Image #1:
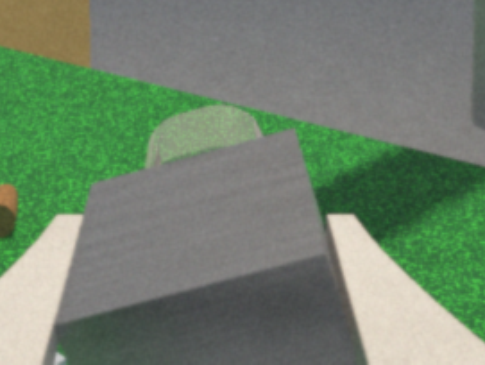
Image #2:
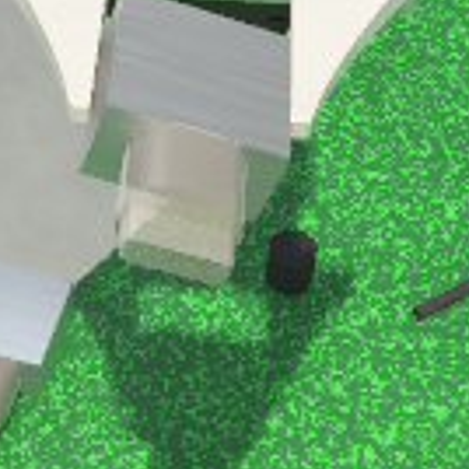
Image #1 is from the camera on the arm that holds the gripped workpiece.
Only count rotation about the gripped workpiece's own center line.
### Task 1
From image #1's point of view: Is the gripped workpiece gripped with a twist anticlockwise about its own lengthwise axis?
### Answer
Yes
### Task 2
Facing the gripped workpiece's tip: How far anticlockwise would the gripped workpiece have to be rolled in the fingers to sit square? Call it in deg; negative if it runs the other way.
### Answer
17
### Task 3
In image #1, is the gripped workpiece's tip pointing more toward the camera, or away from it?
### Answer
Away
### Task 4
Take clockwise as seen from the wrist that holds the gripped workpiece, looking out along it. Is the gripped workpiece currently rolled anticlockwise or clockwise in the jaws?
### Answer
Anticlockwise
